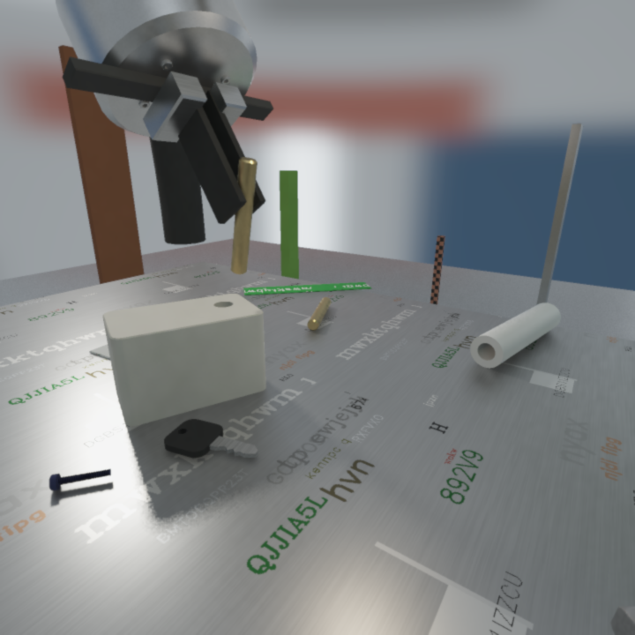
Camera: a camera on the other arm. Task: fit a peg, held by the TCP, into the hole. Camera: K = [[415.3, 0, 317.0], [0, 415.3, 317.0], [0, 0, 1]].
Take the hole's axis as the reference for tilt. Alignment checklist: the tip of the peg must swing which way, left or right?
right
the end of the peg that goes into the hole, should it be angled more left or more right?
right
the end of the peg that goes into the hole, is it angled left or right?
left
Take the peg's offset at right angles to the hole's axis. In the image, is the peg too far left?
No
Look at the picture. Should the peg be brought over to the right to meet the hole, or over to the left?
left
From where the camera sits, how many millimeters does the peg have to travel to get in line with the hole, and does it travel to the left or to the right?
8.9 mm, to the left
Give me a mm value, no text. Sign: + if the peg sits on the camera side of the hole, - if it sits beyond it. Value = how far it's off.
-7.1
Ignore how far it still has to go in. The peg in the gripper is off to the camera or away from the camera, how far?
Away from the camera, 7.1 mm.
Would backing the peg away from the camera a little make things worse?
Yes
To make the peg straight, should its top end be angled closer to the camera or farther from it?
It should be angled farther from the camera.
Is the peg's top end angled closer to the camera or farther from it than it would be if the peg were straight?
It's angled closer to the camera.
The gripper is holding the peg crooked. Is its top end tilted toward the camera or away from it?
toward
